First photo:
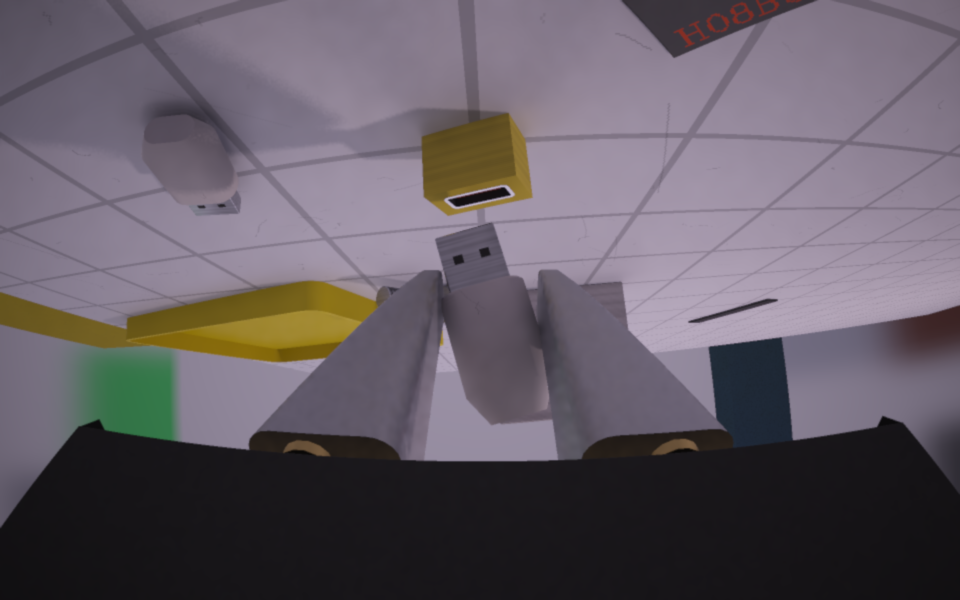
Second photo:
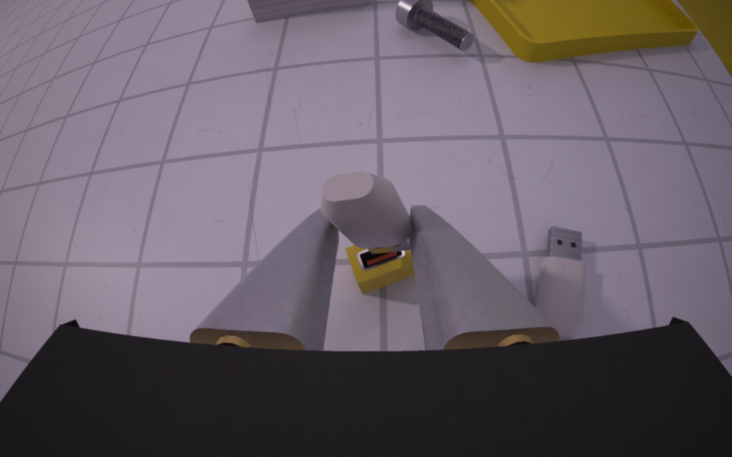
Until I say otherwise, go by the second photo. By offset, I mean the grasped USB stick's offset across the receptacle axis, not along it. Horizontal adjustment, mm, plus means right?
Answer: -3.6 mm

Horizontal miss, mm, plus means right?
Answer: 3.6 mm

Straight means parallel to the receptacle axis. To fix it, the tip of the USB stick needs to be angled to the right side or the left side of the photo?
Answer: It needs to be angled to the left side.

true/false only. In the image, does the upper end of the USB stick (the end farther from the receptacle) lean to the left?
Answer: true

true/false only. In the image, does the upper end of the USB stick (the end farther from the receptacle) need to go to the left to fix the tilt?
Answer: false

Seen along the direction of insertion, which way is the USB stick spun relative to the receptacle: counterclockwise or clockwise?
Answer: It's spun clockwise.

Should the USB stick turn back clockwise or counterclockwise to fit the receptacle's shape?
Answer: counterclockwise

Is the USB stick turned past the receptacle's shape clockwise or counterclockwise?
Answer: clockwise
